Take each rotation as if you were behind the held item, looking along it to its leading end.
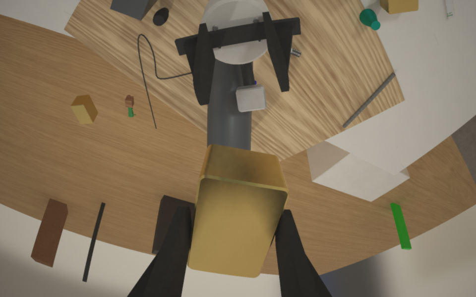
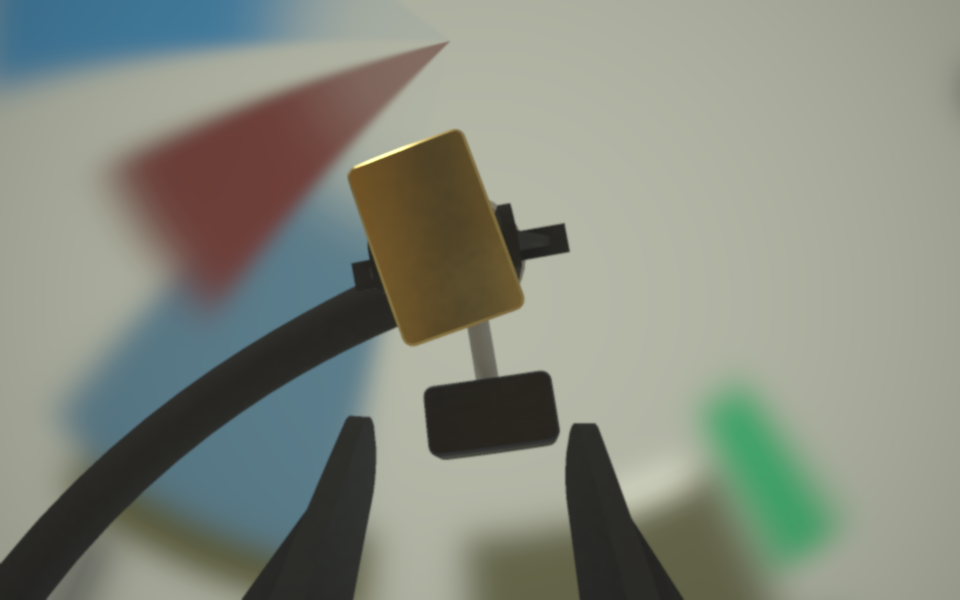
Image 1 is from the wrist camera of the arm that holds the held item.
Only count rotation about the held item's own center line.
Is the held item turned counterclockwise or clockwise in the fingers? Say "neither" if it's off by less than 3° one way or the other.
Clockwise
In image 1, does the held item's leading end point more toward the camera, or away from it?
Away
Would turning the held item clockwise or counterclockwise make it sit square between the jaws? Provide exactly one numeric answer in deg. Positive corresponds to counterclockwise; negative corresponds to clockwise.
9
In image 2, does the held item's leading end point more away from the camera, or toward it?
Toward
